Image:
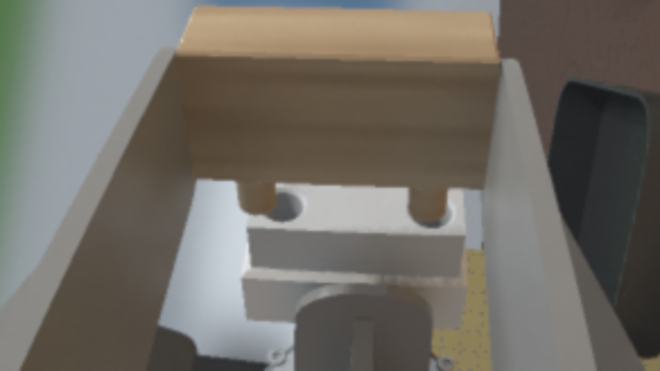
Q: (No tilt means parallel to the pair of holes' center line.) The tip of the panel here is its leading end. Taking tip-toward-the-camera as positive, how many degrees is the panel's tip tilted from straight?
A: 2.3 degrees
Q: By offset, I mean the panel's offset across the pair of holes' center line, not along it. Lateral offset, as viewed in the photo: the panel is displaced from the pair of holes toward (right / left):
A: Left
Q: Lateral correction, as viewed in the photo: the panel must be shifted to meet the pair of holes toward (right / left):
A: Right
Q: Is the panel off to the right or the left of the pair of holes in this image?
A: The left
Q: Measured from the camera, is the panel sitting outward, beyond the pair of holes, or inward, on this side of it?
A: Inward
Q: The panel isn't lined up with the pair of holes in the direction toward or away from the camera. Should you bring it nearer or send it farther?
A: Farther
